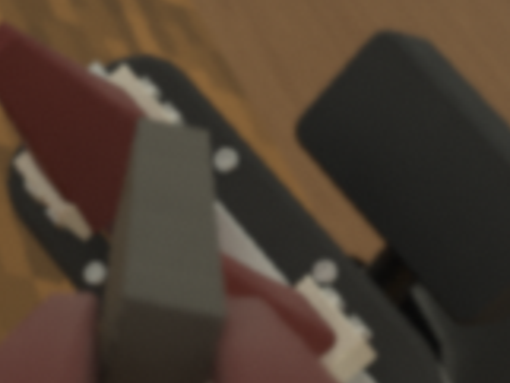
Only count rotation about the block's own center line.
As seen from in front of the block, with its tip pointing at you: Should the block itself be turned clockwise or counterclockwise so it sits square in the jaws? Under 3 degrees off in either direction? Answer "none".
clockwise
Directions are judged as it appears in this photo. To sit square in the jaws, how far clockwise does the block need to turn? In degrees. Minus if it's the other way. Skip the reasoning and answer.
-11
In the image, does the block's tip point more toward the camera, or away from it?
away
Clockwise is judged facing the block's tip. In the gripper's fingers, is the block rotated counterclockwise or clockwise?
counterclockwise
